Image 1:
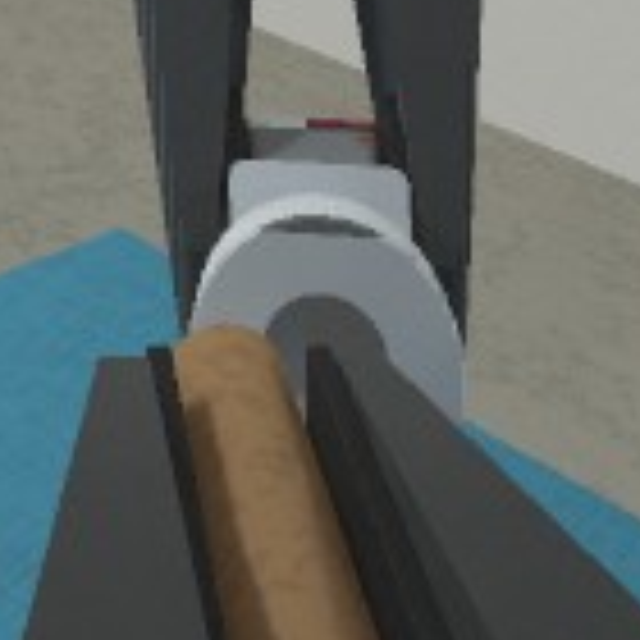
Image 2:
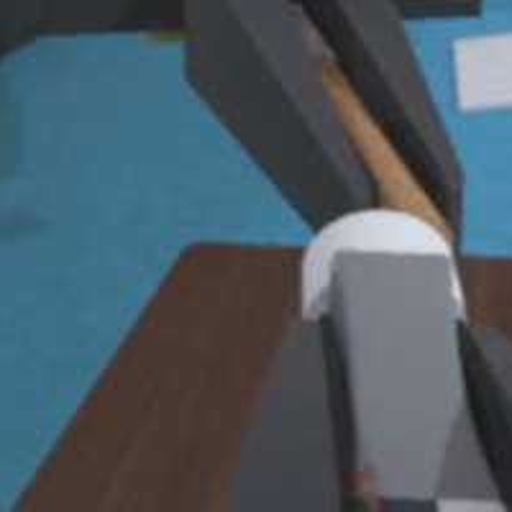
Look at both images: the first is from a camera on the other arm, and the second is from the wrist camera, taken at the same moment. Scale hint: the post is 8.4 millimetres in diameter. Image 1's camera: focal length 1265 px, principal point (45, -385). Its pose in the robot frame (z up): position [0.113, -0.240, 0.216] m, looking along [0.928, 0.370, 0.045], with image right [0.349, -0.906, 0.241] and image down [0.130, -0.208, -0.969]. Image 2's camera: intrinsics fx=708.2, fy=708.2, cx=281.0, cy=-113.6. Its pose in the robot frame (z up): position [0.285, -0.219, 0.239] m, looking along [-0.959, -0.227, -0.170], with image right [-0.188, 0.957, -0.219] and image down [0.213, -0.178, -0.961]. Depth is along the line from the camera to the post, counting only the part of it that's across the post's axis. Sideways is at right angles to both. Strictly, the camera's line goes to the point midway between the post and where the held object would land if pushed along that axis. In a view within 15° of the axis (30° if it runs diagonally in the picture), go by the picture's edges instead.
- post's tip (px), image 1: (224, 387)
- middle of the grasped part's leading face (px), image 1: (324, 363)
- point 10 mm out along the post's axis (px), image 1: (204, 309)
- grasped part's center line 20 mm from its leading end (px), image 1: (318, 287)
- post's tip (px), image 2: (423, 249)
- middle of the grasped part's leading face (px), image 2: (377, 268)
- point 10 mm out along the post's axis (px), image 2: (455, 301)
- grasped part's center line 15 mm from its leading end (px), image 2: (391, 385)
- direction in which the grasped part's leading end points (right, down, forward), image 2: [0.02, -0.33, 0.94]
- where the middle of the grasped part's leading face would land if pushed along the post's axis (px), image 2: (370, 254)
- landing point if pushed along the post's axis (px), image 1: (334, 387)
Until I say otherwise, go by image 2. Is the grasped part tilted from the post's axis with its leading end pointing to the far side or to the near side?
near side
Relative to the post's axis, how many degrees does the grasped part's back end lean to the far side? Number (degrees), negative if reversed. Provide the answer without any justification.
6
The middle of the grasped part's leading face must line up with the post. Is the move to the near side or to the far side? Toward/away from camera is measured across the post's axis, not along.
far side
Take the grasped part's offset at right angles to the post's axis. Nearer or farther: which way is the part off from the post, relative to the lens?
Nearer
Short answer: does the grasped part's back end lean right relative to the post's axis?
no
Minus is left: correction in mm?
6 mm
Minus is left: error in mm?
-6 mm
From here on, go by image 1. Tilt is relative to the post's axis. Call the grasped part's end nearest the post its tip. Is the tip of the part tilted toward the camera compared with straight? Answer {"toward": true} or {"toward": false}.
{"toward": true}
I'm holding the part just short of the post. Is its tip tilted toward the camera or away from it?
Toward the camera.
